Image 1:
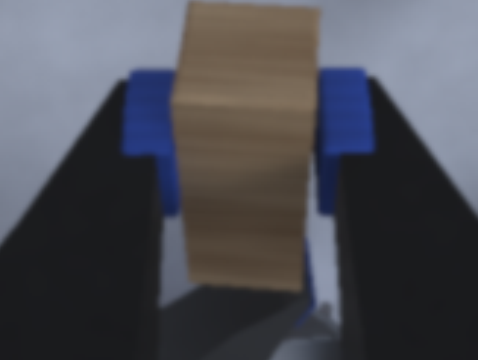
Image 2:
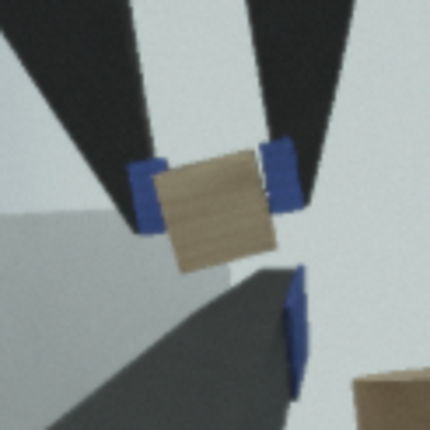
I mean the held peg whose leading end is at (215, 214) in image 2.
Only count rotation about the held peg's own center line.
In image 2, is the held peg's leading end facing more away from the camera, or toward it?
toward
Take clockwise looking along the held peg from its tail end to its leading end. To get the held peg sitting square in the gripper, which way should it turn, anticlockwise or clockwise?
anticlockwise
